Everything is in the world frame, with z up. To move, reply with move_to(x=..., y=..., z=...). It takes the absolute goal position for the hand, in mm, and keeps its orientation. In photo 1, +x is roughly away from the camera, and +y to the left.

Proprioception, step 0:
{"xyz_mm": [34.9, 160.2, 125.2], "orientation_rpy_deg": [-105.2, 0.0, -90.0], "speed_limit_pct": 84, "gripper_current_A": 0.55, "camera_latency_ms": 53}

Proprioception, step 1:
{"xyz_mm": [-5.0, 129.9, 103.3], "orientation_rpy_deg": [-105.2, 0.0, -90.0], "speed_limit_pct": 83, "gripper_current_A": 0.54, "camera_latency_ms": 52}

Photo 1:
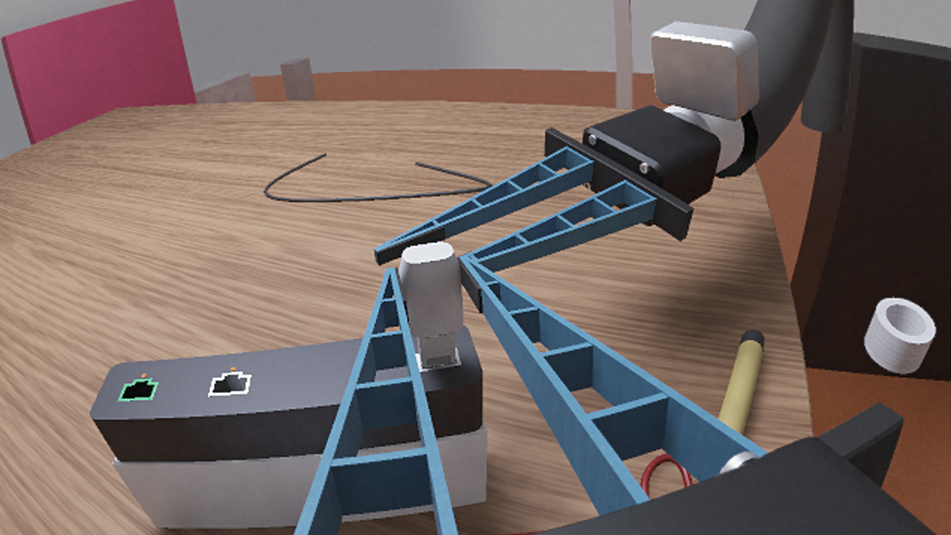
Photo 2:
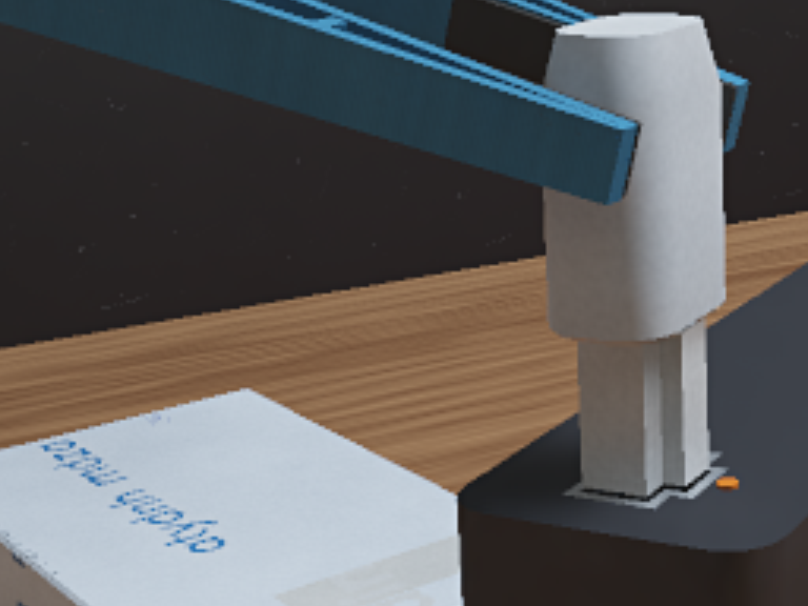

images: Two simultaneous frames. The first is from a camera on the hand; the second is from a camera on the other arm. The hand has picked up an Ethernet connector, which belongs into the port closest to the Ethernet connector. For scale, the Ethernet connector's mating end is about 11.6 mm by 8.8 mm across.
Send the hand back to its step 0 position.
move_to(x=34.9, y=160.2, z=125.2)
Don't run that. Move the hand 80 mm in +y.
move_to(x=-5.0, y=209.9, z=103.3)
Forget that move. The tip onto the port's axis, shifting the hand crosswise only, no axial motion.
move_to(x=-4.9, y=129.8, z=103.3)
